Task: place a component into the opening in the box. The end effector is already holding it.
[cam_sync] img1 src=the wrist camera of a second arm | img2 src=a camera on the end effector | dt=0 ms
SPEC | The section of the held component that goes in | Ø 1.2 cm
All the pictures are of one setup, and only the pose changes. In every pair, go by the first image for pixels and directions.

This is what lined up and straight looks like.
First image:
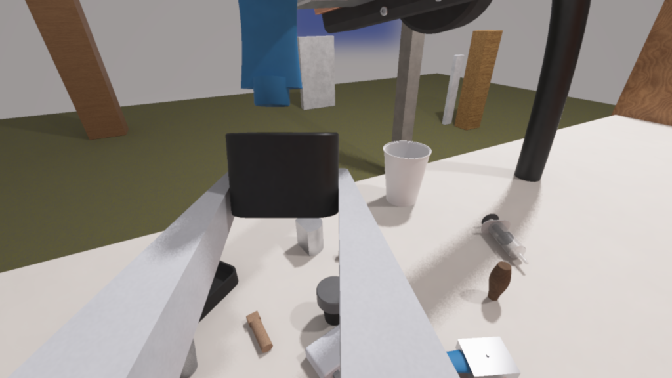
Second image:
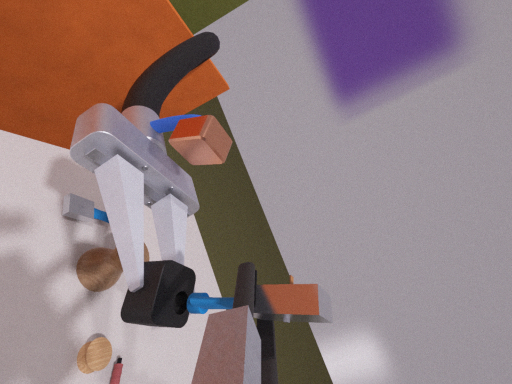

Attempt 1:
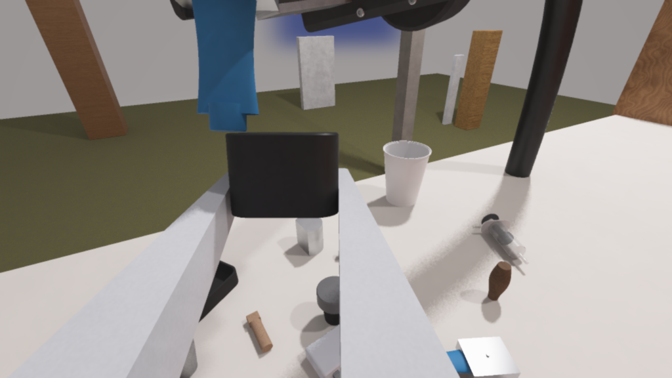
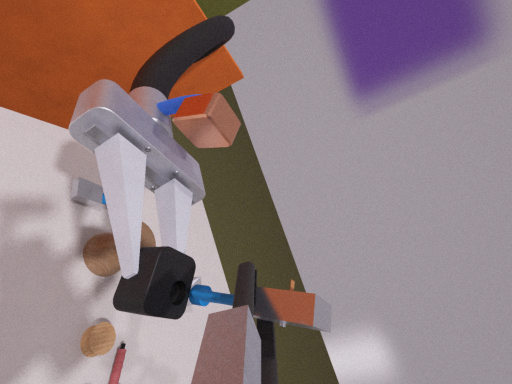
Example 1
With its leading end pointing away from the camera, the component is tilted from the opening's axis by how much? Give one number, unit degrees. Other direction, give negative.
-3

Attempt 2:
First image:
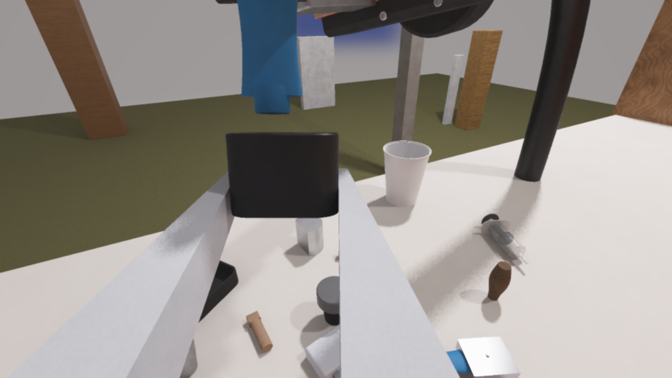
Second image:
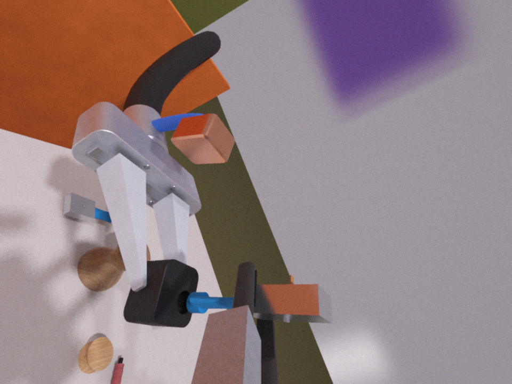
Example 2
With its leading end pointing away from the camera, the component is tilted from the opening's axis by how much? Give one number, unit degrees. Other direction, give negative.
0

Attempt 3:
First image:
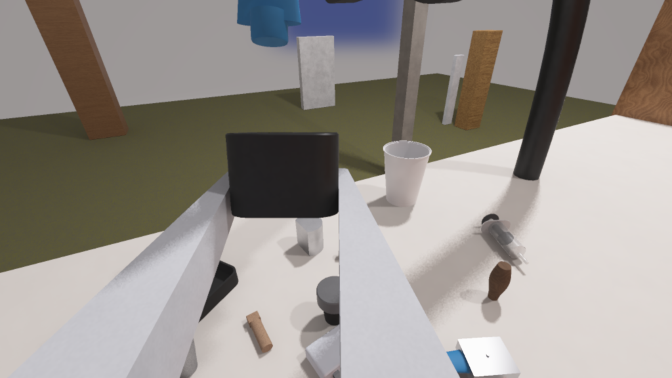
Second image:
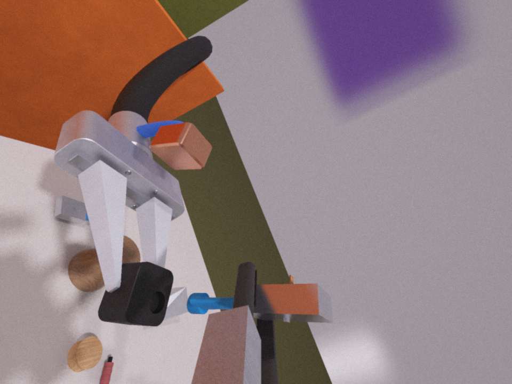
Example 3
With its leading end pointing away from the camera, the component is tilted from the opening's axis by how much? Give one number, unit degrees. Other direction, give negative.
0

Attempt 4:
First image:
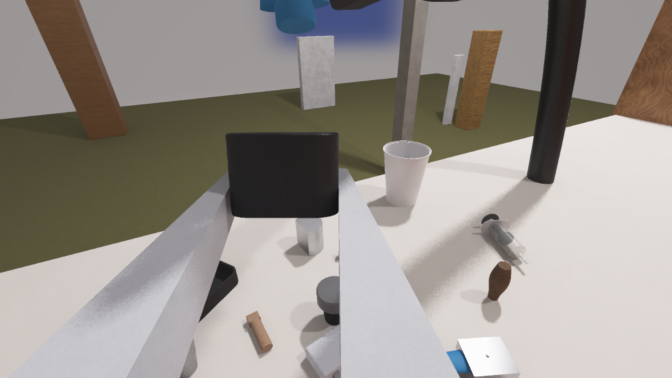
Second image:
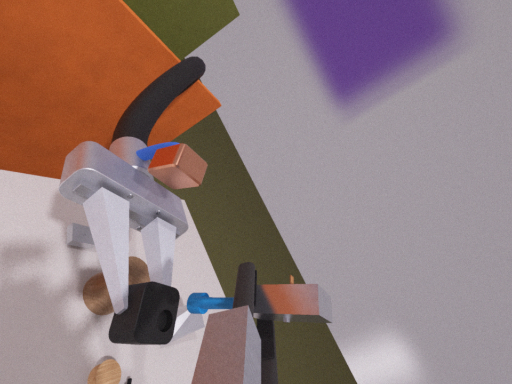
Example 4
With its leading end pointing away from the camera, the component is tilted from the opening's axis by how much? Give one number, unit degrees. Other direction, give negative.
-5
